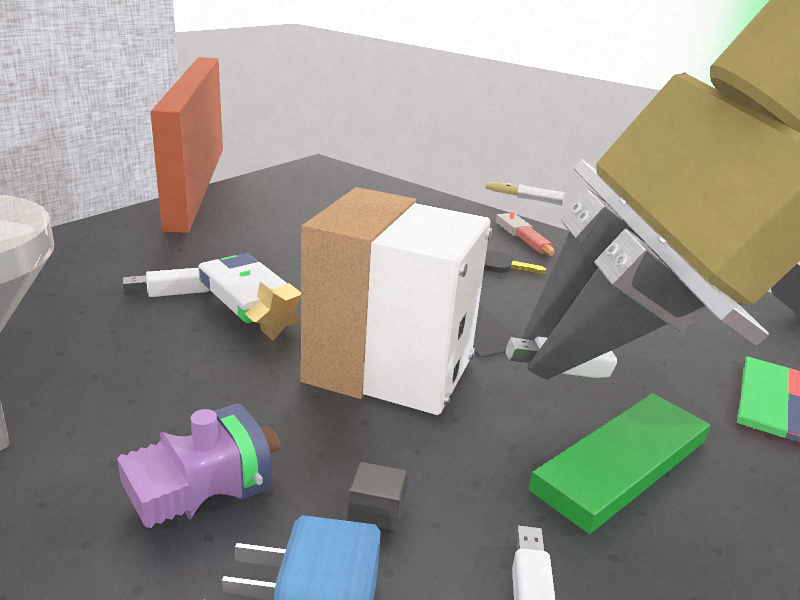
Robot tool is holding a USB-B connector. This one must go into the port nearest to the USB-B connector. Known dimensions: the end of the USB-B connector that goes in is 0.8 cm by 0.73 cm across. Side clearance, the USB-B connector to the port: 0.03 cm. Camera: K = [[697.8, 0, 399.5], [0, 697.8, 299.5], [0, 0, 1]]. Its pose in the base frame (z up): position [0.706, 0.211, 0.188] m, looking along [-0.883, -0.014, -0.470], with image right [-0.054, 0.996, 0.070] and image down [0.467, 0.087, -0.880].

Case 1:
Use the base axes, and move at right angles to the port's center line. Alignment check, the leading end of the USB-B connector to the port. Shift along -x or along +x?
-x
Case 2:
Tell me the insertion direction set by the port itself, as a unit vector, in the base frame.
[-0.30, -0.95, 0.00]
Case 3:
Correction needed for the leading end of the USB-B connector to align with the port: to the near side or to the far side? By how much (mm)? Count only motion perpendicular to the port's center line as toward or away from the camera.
Can't tell exactly from this view: probably between 4 mm to the near side and 6 mm to the far side. I'd look again from closer, or from another side.
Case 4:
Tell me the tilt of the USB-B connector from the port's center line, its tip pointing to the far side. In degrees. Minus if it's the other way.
-32
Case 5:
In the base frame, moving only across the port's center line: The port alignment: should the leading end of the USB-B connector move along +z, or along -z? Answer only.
+z
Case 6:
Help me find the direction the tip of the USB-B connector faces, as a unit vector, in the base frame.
[0.22, -0.96, 0.18]
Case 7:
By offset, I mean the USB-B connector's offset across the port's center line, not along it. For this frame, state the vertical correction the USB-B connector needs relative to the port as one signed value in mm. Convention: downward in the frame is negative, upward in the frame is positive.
+4 mm
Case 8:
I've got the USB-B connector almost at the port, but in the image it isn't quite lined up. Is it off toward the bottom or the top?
bottom
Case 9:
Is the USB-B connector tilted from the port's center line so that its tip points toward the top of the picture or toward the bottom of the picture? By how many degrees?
Down, 5 degrees
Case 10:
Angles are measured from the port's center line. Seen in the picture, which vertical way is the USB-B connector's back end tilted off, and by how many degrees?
Up, 5°
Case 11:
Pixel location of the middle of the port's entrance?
(461, 327)
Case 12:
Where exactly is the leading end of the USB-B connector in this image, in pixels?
(510, 349)
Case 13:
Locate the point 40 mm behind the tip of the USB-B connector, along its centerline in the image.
(593, 360)
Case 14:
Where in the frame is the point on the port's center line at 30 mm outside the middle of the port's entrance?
(529, 343)
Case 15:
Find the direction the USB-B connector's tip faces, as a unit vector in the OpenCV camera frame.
[-0.95, -0.14, -0.27]
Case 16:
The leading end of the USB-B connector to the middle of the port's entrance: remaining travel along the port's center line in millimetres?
23 mm
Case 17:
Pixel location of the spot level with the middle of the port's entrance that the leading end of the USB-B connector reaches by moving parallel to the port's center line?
(457, 336)
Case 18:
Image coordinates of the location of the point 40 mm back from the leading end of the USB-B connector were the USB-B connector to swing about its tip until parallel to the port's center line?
(606, 373)
